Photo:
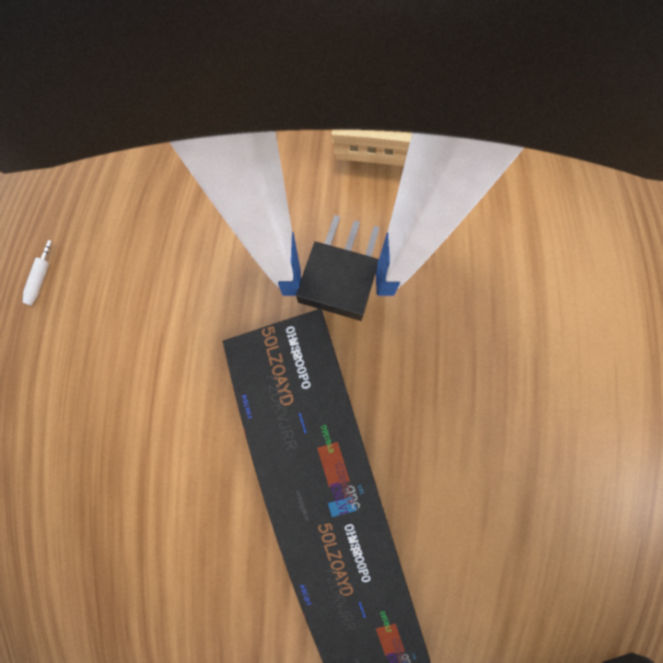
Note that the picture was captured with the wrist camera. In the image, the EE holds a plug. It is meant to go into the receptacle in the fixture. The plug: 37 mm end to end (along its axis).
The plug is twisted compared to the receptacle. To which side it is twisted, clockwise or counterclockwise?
Clockwise
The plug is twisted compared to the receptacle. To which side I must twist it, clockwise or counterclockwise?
Counterclockwise
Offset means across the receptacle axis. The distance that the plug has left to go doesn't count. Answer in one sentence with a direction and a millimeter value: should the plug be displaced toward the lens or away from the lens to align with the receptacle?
It should be displaced 2.4 mm away from the lens.
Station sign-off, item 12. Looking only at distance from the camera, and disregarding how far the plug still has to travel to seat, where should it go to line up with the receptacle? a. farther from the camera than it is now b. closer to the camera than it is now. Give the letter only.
a
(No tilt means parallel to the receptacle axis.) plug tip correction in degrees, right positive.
-6
